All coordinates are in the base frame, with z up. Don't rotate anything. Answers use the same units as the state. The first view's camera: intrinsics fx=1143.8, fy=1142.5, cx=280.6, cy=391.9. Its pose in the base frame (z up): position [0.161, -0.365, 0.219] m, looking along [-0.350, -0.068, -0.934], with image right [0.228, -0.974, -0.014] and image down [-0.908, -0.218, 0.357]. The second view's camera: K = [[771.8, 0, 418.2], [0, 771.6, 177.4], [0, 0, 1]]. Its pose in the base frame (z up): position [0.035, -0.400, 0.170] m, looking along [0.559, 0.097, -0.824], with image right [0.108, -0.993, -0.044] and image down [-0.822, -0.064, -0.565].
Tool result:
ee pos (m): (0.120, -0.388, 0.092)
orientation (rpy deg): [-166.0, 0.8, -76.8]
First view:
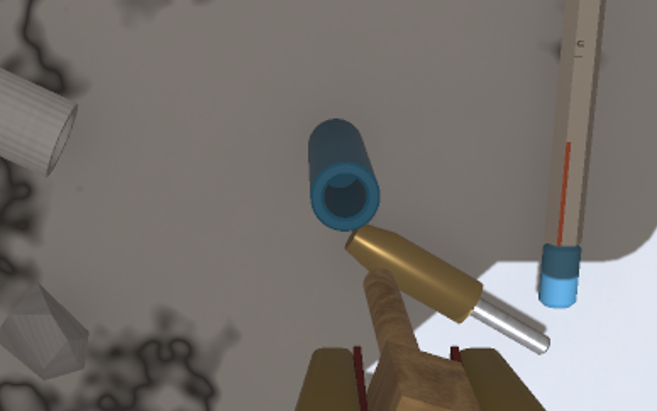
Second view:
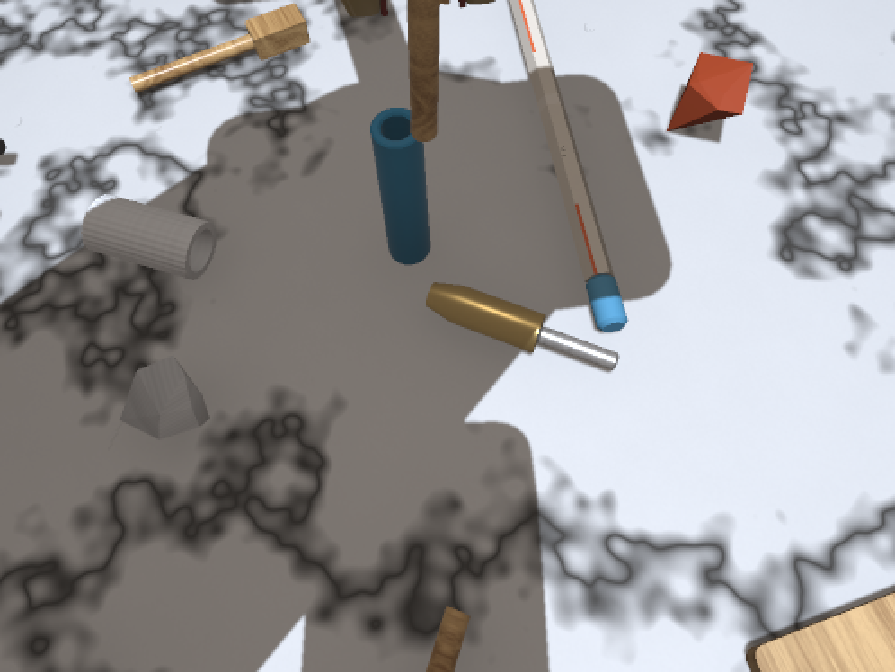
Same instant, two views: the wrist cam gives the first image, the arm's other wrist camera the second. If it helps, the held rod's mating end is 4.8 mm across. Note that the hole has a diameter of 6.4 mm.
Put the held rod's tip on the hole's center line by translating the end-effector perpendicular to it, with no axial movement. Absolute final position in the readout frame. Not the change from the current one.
(0.129, -0.381, 0.092)
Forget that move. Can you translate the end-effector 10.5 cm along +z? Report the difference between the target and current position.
(0.000, 0.000, 0.105)
